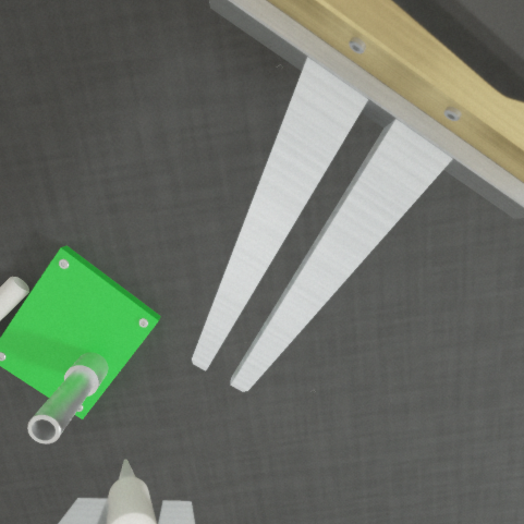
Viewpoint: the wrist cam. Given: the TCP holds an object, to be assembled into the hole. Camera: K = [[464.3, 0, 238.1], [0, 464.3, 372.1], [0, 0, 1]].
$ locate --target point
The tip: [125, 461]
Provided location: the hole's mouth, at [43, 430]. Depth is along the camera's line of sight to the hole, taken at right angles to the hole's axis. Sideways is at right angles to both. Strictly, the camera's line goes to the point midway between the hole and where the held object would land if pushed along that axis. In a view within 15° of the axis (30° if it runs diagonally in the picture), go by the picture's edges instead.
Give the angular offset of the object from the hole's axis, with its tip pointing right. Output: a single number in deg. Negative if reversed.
-1.1
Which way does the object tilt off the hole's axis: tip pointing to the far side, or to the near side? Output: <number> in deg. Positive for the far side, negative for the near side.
+23.4
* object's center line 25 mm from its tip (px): [126, 475]
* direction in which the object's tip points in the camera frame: [-0.25, -0.01, 0.97]
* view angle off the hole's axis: 33.8 degrees
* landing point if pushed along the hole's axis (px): [127, 456]
